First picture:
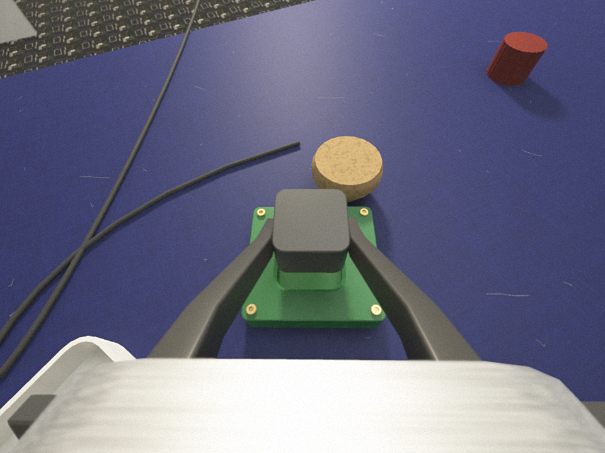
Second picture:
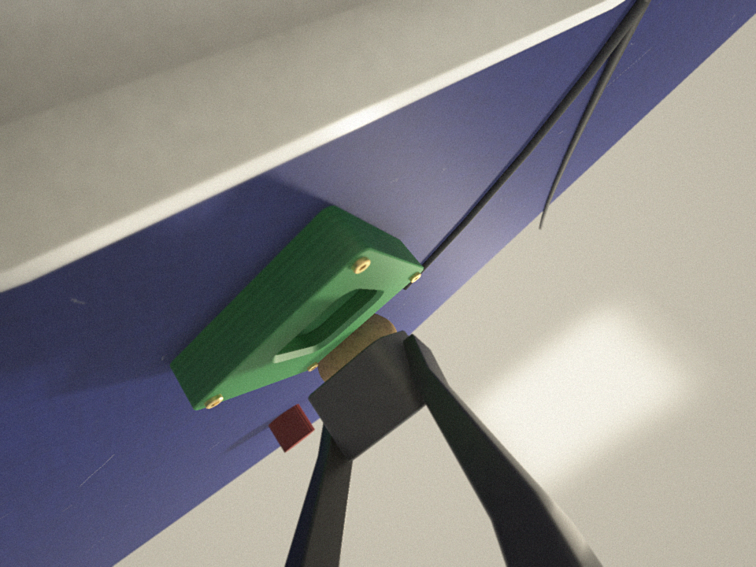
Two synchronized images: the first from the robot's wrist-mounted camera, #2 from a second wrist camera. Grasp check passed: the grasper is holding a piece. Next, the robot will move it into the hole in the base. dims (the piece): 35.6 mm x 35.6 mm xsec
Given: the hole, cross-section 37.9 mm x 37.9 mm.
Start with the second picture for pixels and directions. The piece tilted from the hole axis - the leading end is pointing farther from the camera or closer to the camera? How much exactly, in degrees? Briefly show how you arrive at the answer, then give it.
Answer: If it were straight, the piece would be seen about 84° from end-on
It's seen about 84° from end-on
Its tail end leans 84 - 84 = 0°
Answer: 0°
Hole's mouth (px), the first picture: (309, 257)
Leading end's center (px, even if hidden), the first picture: (310, 242)
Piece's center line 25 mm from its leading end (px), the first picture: (310, 217)
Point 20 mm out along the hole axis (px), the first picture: (309, 241)
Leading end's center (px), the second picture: (359, 361)
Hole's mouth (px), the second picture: (332, 324)
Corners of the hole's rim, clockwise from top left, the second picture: (269, 362), (346, 292), (384, 293), (322, 348)
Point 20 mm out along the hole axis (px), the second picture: (363, 367)
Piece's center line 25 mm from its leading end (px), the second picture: (400, 419)
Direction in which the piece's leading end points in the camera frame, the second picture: [-0.60, -0.76, 0.26]
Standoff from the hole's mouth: 17.2 mm
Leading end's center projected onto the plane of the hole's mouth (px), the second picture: (332, 325)
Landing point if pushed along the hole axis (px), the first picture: (310, 255)
